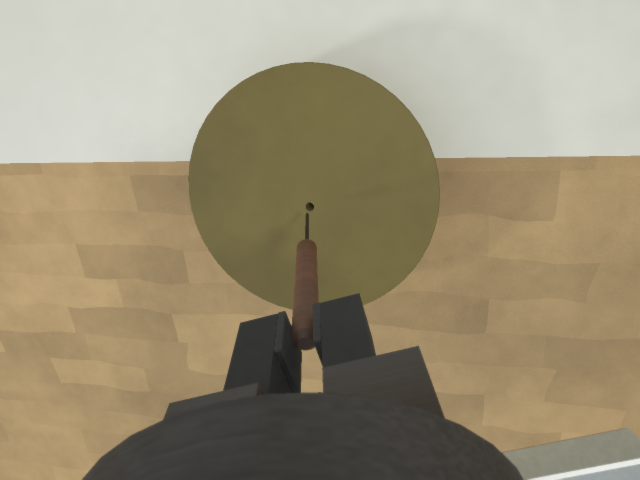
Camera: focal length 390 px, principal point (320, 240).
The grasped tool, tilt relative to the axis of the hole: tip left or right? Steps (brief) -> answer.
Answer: Tip at (307, 212)
50 mm back along its center line: (306, 259)
If it were straight, that would be at (283, 247)
The difference has a component of 22.7 px right
At about 2.37 px/mm, that's 22.7 / 2.37 = 9.6 mm
Its tail end leans asin(9.6 / 50) = 11° that way, so its tip points left
Answer: Left
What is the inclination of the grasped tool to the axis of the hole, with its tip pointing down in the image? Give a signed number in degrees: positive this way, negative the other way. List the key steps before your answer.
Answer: Tip at (307, 212)
50 mm back along its center line: (306, 259)
If it were straight, that would be at (283, 247)
The difference has a component of 11.8 px down in the image
At about 2.24 px/mm, that's 11.8 / 2.24 = 5.3 mm
Its tail end leans asin(5.3 / 50) = 6° that way, so its tip points up in the image
Answer: -6
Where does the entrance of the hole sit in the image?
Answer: (309, 206)
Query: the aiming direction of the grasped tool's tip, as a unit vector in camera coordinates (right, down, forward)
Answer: [-0.02, -0.45, 0.89]
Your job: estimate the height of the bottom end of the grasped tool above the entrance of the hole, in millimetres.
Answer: 11.2
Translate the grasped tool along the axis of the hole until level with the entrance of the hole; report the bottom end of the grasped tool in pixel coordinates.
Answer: (311, 207)
